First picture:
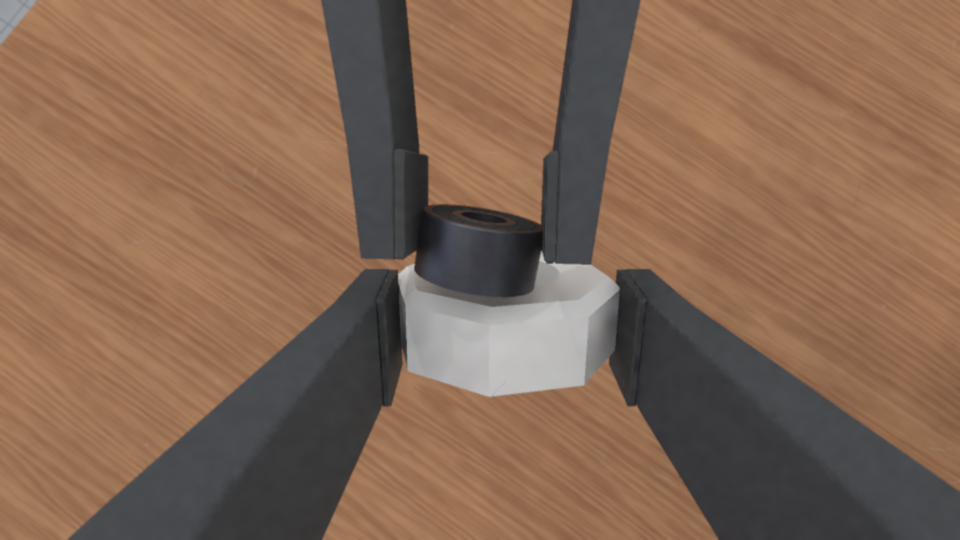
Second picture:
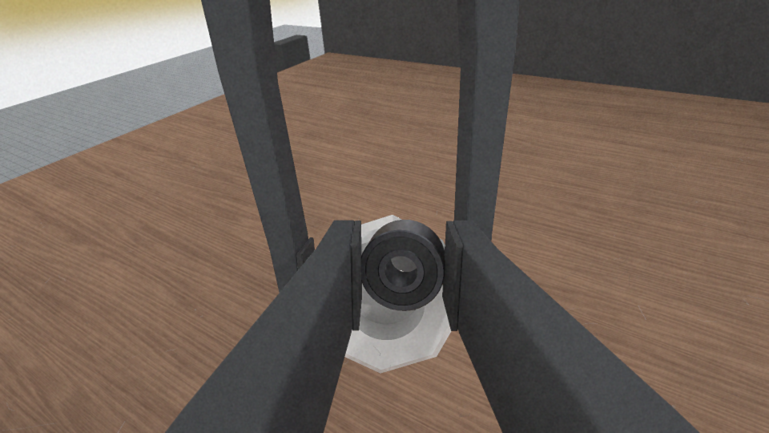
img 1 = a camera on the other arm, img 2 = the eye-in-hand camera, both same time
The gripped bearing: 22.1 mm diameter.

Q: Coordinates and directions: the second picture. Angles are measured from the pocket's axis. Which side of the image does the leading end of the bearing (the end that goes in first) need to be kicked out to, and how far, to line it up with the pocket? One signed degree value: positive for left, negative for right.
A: 9.2°
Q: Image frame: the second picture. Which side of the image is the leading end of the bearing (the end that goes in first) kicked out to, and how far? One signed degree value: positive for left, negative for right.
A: -9.2°
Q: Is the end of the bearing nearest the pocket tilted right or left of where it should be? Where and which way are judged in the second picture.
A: right
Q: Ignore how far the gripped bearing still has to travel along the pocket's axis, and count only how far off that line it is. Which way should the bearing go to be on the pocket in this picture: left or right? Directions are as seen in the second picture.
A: left
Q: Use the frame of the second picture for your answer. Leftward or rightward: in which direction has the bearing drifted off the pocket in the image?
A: Rightward
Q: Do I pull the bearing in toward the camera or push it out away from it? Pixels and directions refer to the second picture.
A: Push it out away from the camera, 14.9 mm.
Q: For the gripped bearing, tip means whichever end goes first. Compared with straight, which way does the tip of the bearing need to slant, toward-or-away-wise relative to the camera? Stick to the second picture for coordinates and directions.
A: Away from the camera
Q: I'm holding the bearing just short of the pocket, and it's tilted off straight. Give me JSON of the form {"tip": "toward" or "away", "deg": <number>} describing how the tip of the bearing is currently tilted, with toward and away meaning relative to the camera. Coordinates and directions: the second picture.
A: {"tip": "toward", "deg": 1.8}
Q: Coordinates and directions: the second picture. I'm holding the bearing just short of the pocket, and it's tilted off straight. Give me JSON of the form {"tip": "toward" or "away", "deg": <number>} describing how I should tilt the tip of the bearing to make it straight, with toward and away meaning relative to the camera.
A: {"tip": "away", "deg": 1.8}
